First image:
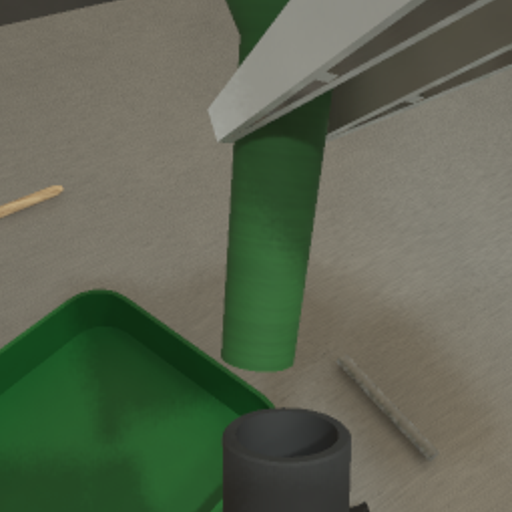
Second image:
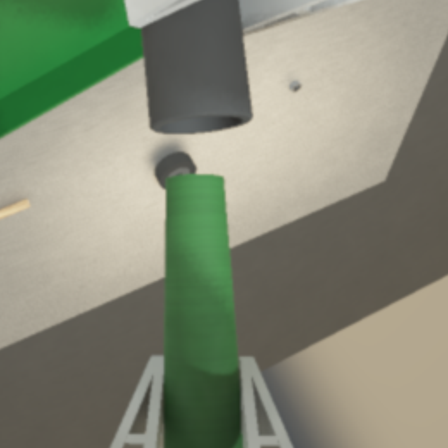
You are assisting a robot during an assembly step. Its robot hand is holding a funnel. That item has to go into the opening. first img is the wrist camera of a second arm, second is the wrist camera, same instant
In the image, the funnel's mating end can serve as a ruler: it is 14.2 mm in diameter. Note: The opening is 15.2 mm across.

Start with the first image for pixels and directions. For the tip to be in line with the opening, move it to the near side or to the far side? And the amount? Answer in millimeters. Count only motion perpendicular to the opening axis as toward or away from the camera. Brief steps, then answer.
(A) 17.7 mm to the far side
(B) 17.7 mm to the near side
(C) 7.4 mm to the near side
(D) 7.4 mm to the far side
The first image: tip at [257, 358], opening at [287, 432]
The second image: tip at [194, 178], opening at [201, 125]
Let g be the gap along the axis, d the offset away from the first image's camera, and s the offset to the right in the first image
s ≈ -4.6 mm
In the first image it looks 11.0 mm out along the axis: 0.9 g + 0.43 d + 0.01 s = 11.0
In the second image it looks -2.4 mm across the axis (right is positive): -0.74 d - 0.67 s = -2.4
Solving: g = 8.7 mm, d = 7.4 mm
Final answer: C

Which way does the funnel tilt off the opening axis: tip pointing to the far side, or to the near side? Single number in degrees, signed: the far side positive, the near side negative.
0

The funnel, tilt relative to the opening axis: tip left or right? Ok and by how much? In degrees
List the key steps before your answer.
Tip at [257, 358]
30 mm back along its center line: [277, 163]
If it were straight, that would be at [258, 162]
The difference has a component of 18.4 px right
At about 6.82 px/mm, that's 18.4 / 6.82 = 2.7 mm
Its tail end leans asin(2.7 / 30) = 5° that way, so its tip points left
Final answer: left, 5 degrees

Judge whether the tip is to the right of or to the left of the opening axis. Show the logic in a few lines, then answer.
Tip at [257, 358], opening at [287, 432]
Gap along the axis ≈ 8.8 mm
Pushed straight in, it lands at [257, 412]
Its miss has a component of 30.0 px left
Scale that way ≈ 6.58 px/mm
Offset = 30.0 / 6.58 = 4.6 mm
Final answer: left
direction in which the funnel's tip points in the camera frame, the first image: [-0.10, 0.98, 0.18]
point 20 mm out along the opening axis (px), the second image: [213, 237]
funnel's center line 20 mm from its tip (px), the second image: [198, 287]
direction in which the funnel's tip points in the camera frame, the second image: [-0.03, -0.96, 0.28]
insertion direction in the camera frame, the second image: [-0.10, -0.97, 0.22]
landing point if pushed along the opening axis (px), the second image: [190, 133]
